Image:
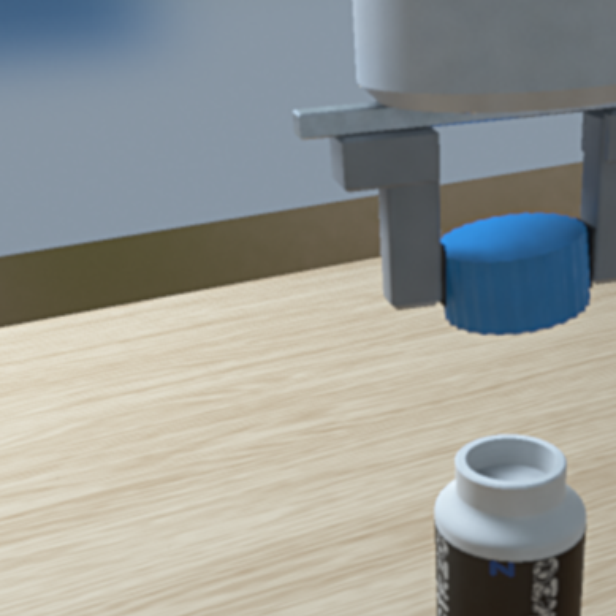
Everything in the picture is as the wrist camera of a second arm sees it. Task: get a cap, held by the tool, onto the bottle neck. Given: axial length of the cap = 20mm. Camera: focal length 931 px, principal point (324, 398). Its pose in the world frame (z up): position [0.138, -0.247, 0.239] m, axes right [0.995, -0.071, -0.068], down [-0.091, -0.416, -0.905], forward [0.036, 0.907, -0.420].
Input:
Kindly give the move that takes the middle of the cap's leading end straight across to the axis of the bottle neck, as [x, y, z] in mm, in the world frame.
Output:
[-1.9, -4.2, 0.0]
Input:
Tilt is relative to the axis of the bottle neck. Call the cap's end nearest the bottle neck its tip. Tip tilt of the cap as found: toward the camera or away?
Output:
As found, the tip is tilted 2.5° away from the camera.
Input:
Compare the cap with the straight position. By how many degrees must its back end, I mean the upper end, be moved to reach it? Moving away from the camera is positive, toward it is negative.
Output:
+2.5°
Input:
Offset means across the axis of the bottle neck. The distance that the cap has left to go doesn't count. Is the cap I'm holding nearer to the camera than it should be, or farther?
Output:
It's farther than it should be.
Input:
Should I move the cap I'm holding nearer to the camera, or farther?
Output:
I should move it nearer.
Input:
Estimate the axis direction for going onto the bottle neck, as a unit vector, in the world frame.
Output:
[0.00, 0.00, -1.00]
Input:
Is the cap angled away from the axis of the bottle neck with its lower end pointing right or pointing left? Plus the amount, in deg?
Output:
right, 6.4°
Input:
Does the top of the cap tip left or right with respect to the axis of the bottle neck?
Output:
left
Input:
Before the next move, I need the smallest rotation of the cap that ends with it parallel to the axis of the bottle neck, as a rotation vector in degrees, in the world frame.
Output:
[-1, 7, 0]
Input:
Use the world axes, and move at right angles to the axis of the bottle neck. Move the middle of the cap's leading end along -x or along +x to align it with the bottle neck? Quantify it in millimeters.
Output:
-x, 2 mm
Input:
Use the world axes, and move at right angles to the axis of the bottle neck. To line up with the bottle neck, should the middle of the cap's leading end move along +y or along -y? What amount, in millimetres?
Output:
-y, 4 mm
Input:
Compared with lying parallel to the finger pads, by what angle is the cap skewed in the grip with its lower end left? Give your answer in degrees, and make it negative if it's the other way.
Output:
-6.8
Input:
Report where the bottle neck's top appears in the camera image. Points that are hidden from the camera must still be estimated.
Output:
(510, 458)
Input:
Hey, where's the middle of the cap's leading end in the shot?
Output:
(516, 306)
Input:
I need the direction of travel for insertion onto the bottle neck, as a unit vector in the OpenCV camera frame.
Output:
[0.07, 0.90, 0.42]
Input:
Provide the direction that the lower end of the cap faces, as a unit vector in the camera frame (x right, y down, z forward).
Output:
[0.18, 0.88, 0.43]
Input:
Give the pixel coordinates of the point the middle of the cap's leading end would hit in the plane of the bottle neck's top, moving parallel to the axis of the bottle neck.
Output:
(513, 451)
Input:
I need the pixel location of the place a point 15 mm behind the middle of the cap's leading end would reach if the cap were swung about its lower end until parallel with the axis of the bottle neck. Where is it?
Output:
(517, 251)
